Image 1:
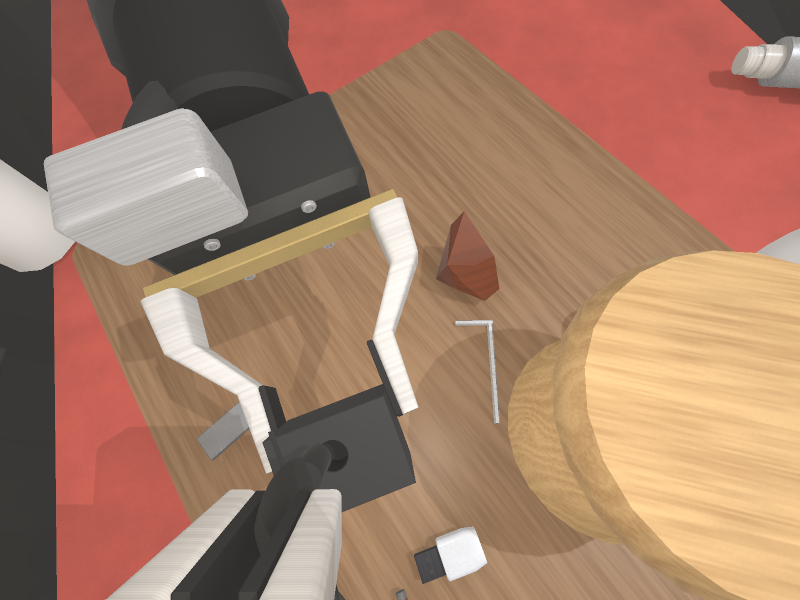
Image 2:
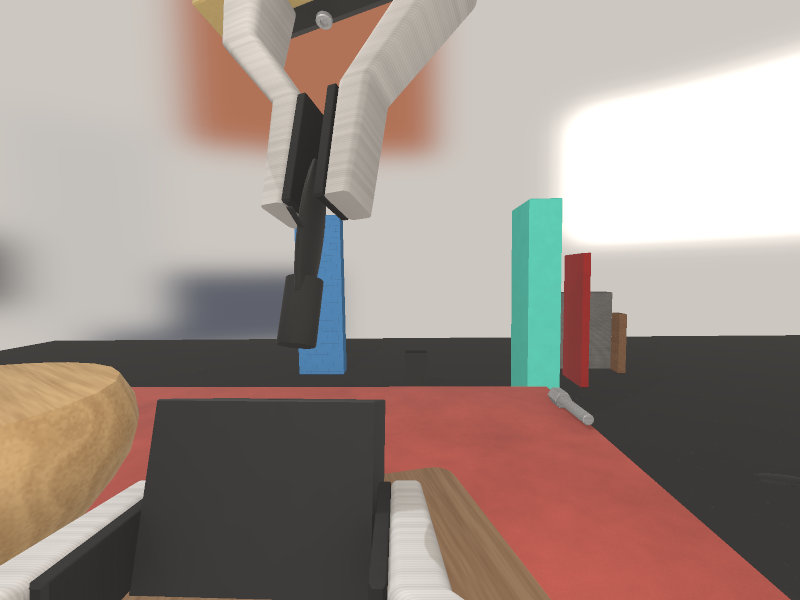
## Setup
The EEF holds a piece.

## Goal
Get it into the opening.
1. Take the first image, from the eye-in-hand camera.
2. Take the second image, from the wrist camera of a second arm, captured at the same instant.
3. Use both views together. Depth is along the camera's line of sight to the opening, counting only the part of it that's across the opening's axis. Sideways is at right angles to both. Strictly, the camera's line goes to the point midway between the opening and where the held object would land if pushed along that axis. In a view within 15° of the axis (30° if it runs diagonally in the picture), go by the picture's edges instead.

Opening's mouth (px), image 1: (332, 456)
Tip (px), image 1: (317, 457)
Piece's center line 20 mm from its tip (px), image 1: (294, 495)
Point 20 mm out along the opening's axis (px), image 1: (319, 485)
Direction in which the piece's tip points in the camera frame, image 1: [0.01, 0.03, 1.00]
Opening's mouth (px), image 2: (291, 399)
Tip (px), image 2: (296, 345)
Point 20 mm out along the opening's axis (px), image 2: (298, 293)
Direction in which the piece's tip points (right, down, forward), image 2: [-0.06, 0.96, -0.26]
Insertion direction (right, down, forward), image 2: [-0.01, 0.97, -0.23]
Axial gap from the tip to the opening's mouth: 9 mm
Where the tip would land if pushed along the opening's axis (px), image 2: (292, 399)
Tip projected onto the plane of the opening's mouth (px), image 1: (323, 446)
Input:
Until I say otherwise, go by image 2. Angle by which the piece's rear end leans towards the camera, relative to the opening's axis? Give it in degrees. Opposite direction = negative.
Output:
-1
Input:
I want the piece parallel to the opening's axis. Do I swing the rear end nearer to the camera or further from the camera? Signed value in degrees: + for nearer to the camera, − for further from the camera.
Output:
1
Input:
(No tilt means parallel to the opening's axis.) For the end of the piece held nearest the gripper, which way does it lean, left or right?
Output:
right
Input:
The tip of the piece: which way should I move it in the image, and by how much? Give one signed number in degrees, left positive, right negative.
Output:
-3°
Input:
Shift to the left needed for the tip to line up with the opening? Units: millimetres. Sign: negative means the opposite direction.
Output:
0
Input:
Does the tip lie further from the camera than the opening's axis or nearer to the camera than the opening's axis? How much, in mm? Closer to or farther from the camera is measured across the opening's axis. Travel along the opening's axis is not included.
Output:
3 mm nearer
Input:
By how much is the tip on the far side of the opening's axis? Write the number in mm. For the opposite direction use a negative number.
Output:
-3
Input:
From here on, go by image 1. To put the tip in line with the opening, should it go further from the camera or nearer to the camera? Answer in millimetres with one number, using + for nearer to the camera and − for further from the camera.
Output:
-1
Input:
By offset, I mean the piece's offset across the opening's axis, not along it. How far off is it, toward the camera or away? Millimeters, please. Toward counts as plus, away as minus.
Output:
+1 mm
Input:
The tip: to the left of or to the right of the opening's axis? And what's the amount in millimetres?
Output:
3 mm left
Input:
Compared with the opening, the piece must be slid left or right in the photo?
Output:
Right
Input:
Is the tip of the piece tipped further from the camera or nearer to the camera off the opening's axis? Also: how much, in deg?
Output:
4° nearer
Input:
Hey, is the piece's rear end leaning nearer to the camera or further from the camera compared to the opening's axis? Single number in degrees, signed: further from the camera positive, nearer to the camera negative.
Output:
4
